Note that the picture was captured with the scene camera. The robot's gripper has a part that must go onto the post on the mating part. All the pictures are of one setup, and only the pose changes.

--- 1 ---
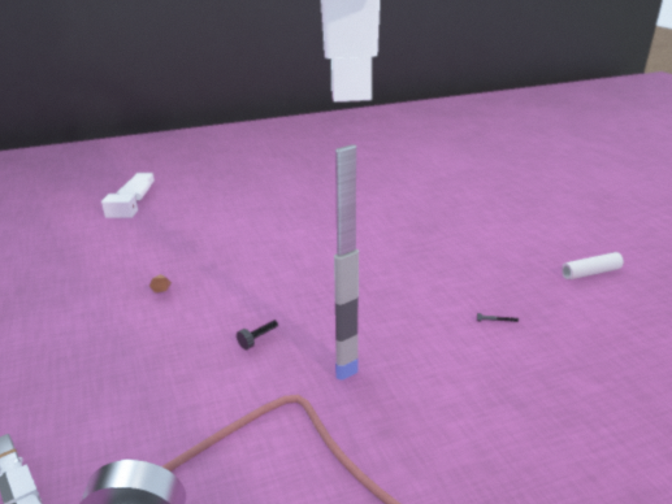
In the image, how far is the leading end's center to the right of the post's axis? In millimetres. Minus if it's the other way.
+2.3
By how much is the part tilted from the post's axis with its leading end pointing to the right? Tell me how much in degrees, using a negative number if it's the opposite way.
+1
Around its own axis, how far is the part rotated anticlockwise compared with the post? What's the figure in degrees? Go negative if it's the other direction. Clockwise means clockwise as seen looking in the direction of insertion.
-33

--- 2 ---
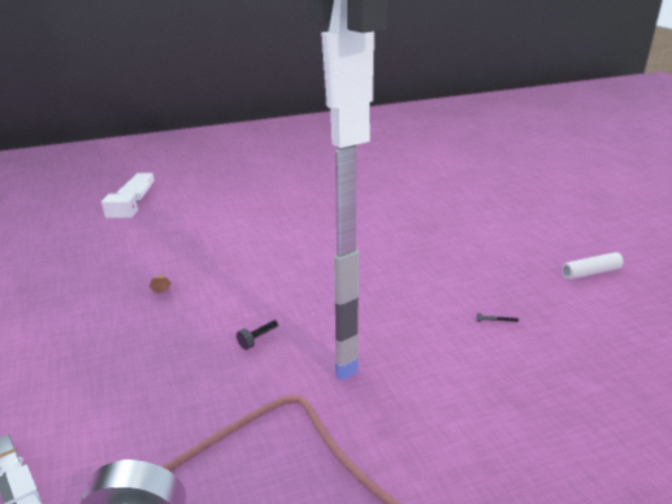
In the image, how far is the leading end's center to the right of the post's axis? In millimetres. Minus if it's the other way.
+2.1
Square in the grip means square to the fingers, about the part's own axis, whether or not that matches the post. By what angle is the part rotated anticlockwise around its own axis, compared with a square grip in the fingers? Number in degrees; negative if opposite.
-7
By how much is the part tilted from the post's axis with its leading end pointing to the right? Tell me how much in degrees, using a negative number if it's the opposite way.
+1
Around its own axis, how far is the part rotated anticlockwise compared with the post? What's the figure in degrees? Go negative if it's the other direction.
-7

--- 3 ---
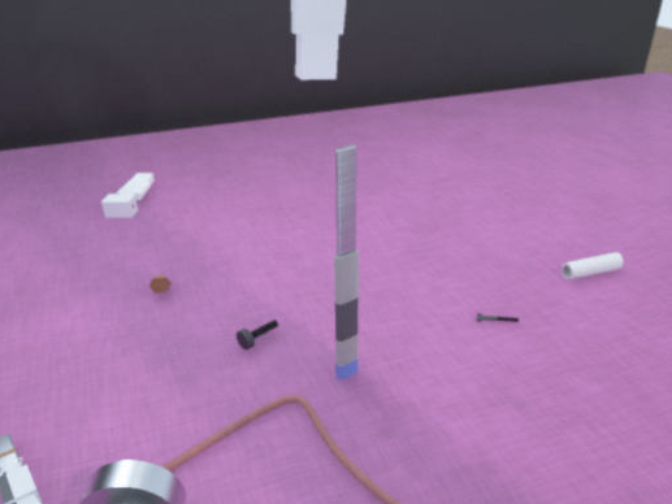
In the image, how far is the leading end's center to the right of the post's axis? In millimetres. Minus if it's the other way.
-11.8
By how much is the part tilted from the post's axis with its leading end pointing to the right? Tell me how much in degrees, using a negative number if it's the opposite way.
-4
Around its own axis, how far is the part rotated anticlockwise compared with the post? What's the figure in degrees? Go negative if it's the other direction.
-18

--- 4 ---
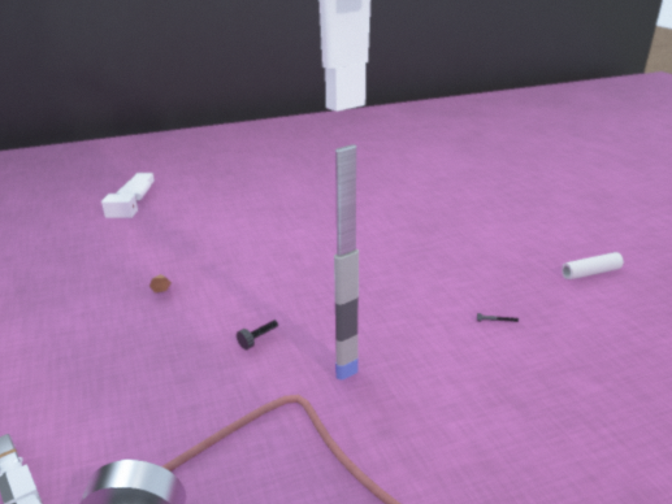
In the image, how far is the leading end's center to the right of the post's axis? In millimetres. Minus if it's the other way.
0.0
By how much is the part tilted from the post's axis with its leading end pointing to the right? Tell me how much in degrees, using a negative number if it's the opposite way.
0
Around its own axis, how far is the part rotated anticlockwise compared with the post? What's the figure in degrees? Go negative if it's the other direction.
0

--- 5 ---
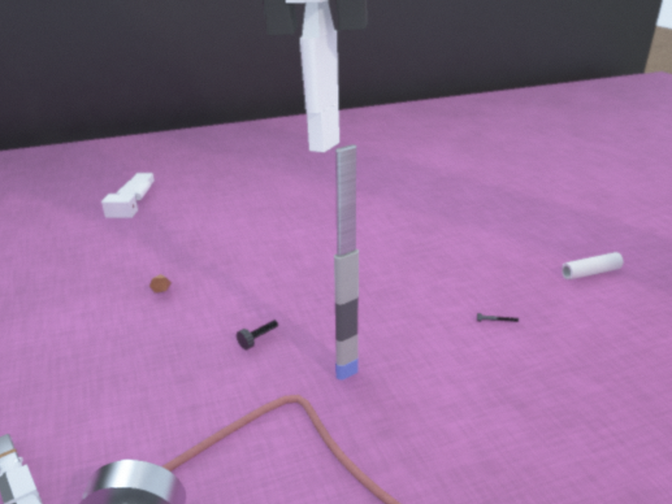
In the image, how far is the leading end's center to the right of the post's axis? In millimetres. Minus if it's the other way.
-8.9
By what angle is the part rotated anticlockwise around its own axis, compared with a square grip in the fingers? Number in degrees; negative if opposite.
-20
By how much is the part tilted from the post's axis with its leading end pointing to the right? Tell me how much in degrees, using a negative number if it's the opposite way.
+2
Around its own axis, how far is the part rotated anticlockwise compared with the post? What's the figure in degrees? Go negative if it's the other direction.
+27

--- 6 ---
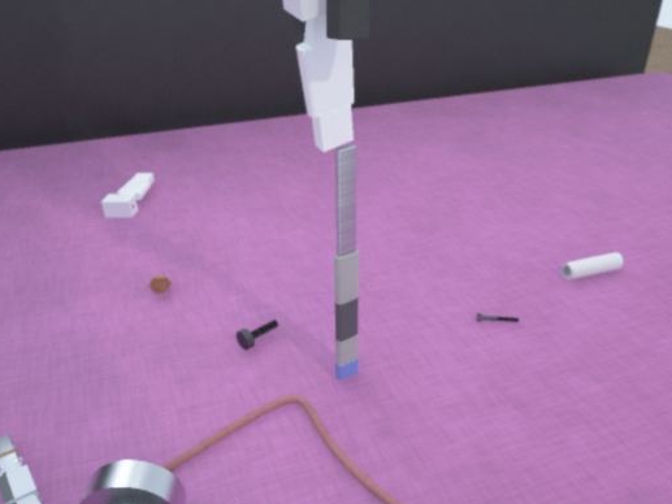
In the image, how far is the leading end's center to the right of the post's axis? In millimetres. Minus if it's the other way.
-4.9
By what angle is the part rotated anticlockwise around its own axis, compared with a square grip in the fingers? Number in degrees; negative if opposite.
-2
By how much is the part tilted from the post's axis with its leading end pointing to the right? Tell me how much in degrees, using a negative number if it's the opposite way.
+4
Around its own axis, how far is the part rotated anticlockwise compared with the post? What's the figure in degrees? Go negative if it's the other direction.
-7

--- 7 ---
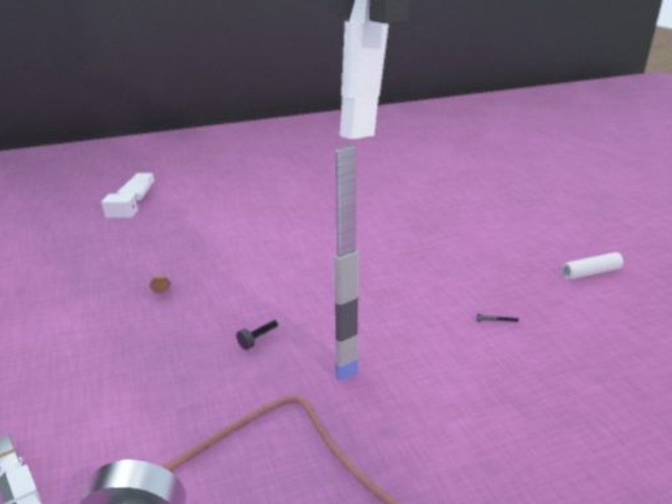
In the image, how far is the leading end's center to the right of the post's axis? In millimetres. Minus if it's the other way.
+4.7
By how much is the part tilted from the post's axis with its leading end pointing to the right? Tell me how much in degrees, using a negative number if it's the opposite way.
-5
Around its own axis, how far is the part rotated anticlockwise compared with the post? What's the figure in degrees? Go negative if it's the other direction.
+10

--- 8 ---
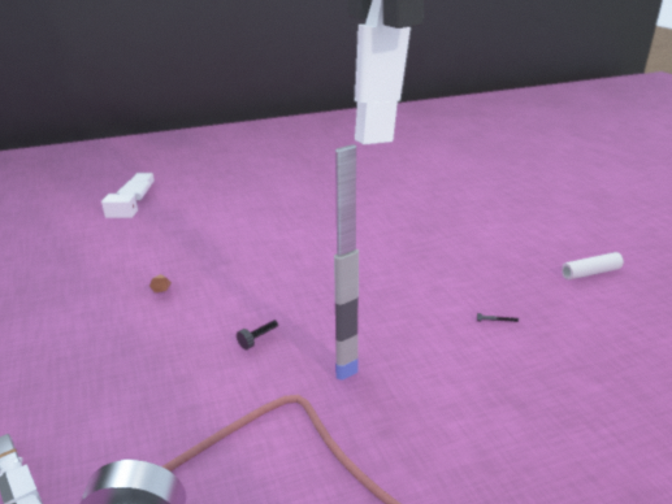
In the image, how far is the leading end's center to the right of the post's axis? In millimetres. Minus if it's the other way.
+11.6
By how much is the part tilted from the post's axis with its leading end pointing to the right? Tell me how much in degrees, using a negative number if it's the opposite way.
-4
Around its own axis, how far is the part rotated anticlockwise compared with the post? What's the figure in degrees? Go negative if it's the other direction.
-6
